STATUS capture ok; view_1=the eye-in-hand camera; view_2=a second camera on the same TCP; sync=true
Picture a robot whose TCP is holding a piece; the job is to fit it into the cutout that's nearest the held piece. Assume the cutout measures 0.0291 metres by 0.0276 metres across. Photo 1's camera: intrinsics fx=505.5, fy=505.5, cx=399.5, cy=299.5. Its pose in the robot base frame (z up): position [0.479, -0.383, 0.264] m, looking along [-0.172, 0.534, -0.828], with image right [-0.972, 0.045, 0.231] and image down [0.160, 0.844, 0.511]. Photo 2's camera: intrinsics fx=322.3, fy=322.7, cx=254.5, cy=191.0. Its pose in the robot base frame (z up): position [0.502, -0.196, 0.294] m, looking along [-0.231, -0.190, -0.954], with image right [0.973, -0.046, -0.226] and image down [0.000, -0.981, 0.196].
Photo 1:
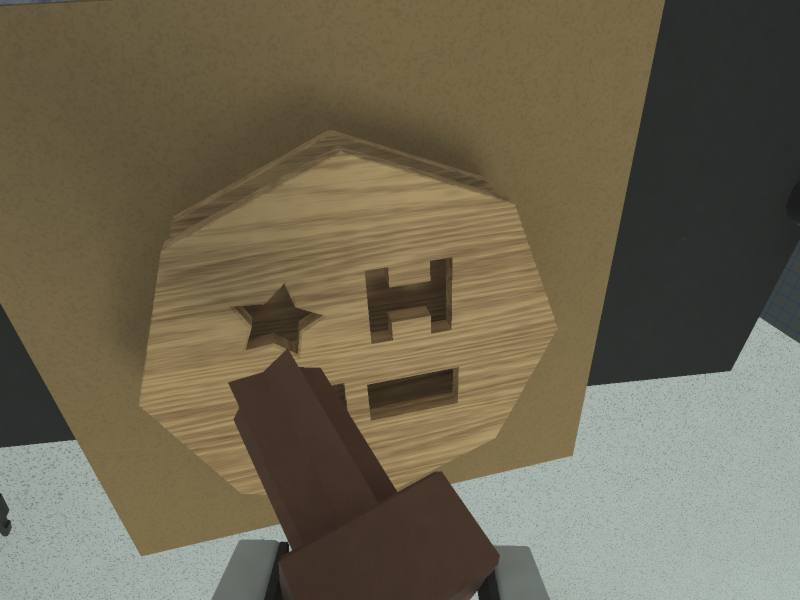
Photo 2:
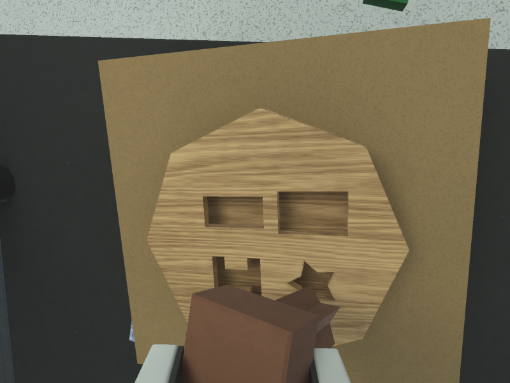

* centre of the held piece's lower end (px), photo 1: (272, 385)
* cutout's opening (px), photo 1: (277, 324)
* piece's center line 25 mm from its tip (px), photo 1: (311, 457)
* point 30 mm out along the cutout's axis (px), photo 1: (280, 381)
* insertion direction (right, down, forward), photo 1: [-0.23, -0.51, 0.83]
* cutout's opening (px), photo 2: (312, 285)
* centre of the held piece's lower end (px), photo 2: (313, 317)
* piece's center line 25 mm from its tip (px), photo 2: (291, 331)
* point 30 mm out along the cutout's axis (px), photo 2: (309, 314)
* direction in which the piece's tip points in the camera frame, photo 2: [0.53, 0.09, 0.85]
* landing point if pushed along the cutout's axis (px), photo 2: (316, 286)
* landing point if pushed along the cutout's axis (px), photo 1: (270, 324)

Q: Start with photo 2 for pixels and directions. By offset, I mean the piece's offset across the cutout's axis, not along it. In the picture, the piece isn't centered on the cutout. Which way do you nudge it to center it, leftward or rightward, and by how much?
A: Leftward, 2.2 mm

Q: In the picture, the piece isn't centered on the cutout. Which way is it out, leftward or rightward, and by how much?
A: Rightward, 2.2 mm

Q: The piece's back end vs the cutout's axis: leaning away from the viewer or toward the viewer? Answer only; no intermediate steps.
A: toward

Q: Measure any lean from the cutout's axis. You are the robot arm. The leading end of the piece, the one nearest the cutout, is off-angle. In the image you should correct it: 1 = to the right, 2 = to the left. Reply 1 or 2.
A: 2

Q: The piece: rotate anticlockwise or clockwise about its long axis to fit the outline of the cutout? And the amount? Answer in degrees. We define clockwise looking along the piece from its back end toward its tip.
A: 6° anticlockwise

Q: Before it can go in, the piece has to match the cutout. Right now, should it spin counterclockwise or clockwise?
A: counterclockwise

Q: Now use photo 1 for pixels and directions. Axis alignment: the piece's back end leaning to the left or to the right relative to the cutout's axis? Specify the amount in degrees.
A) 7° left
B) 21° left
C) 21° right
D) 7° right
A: C

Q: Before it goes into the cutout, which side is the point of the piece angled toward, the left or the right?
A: It's angled toward the left.

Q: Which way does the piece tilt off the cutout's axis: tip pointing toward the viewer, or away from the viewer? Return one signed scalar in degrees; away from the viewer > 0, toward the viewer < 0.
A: -14
